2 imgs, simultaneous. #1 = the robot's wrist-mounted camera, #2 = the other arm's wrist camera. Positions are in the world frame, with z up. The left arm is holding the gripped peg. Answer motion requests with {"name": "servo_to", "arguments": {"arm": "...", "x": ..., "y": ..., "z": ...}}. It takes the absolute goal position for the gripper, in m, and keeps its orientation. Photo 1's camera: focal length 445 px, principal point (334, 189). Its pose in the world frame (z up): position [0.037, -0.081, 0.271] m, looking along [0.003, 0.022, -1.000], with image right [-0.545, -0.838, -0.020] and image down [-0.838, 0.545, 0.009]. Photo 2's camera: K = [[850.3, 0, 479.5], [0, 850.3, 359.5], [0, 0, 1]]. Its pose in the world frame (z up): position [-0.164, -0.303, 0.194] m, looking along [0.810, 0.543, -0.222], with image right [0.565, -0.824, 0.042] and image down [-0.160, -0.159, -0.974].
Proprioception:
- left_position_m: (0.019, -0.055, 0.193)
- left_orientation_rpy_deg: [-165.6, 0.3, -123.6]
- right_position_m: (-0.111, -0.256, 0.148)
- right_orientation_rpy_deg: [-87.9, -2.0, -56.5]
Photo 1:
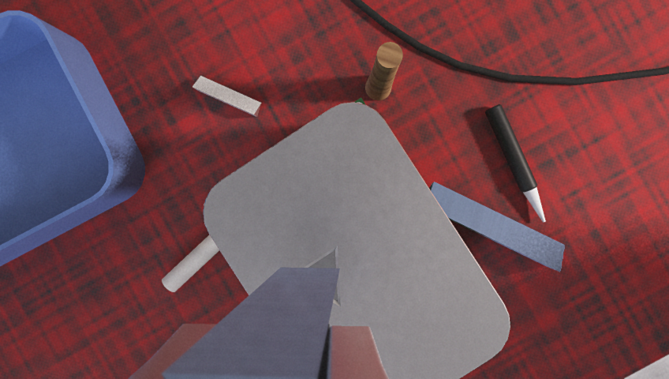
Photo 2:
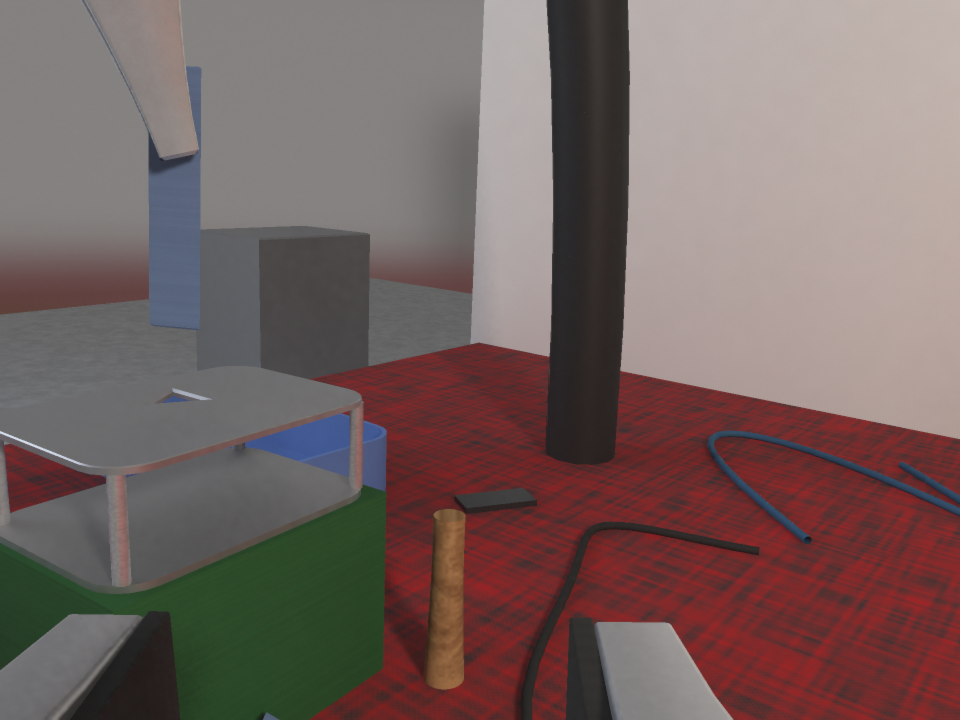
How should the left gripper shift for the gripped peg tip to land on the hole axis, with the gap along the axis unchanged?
{"name": "servo_to", "arguments": {"arm": "left", "x": 0.016, "y": -0.055, "z": 0.193}}

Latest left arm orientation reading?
[-165.6, 0.3, -123.6]
